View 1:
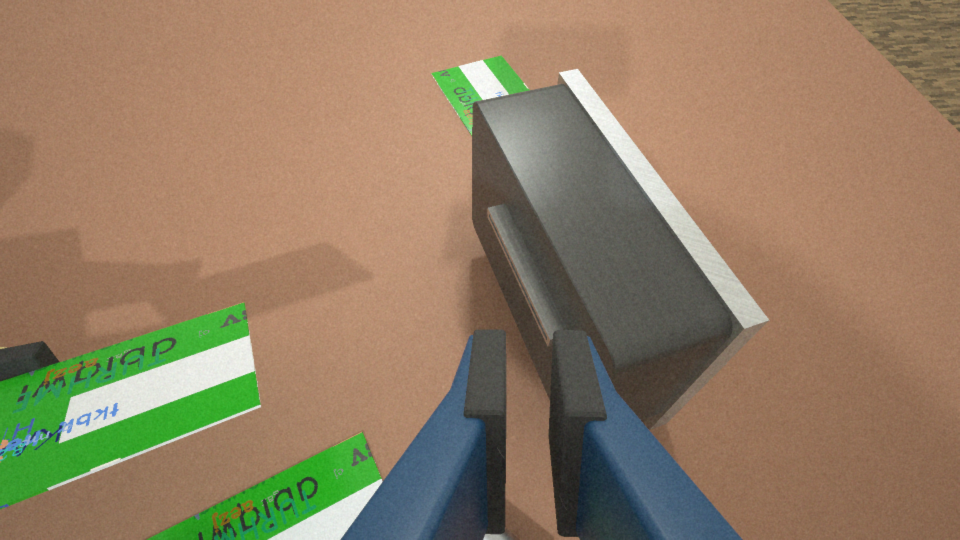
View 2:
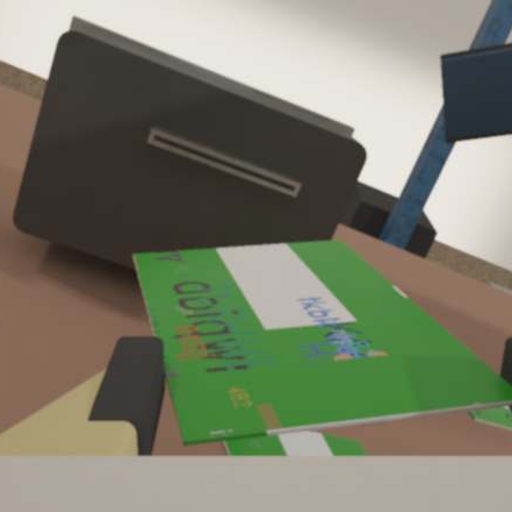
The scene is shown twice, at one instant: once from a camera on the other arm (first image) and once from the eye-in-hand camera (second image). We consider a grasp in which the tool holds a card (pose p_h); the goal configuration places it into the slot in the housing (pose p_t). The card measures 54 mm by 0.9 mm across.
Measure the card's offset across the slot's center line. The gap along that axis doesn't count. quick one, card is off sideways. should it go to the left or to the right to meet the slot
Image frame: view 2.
to the right
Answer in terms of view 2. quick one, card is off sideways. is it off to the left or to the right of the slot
to the left
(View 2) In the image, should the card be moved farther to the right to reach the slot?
Yes
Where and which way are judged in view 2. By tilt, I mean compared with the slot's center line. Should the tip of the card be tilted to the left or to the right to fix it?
The tip should be tilted to the right.
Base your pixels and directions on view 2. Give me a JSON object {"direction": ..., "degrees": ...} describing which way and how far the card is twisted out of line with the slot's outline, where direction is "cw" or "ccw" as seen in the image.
{"direction": "ccw", "degrees": 21}
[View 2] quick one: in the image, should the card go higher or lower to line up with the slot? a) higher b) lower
a
